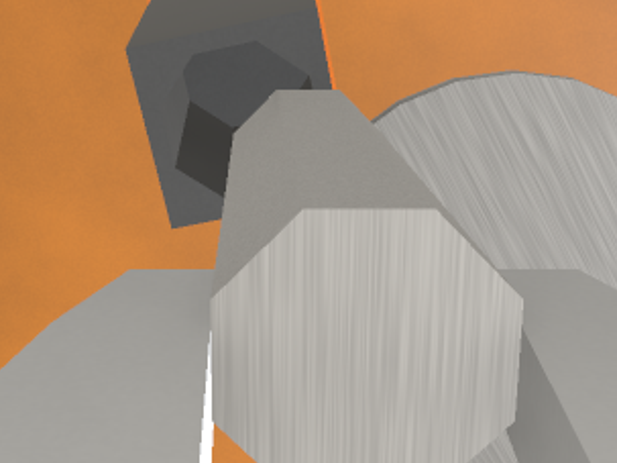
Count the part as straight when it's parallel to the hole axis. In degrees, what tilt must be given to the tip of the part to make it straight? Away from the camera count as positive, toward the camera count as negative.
-8°
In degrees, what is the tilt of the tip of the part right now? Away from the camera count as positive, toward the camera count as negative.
+8°
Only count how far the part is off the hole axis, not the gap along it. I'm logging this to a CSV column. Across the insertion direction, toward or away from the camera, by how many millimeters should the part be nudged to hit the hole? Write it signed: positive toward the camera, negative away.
8.0
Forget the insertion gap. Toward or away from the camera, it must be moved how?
Toward the camera
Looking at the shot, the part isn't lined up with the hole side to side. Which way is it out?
Right
